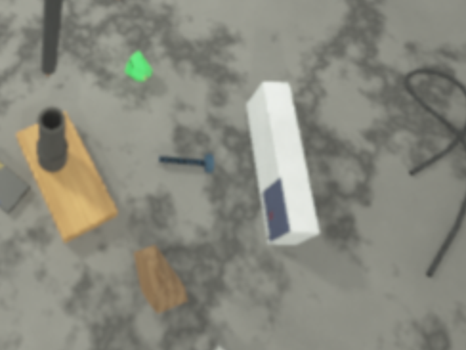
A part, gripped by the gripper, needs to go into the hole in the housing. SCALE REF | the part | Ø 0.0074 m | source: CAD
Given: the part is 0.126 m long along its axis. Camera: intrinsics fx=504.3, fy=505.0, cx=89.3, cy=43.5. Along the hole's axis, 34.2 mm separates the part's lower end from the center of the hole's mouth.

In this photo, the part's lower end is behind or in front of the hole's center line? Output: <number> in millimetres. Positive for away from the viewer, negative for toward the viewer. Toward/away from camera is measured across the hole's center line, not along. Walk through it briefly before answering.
Bottom at (47, 76), hole at (51, 119)
Gap along the axis ≈ 34.2 mm
Pushed straight in, it lands at (48, 106)
Its miss has a component of 12.7 px away from the viewer
Scale that way ≈ 1.72 px/mm
Offset = 12.7 / 1.72 = 7.4 mm
Answer: 7.4
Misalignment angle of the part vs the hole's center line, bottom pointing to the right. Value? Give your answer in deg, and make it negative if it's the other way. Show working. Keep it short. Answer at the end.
Bottom at (47, 76)
50 mm back along its center line: (52, 21)
If it were straight, that would be at (46, 17)
The difference has a component of 5.6 px to the right
At about 2.53 px/mm, that's 5.6 / 2.53 = 2.2 mm
Its rear end leans asin(2.2 / 50) = 3° that way, so its bottom points to the left
Answer: -3
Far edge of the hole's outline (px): (51, 109)
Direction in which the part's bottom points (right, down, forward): [-0.10, 0.50, 0.86]
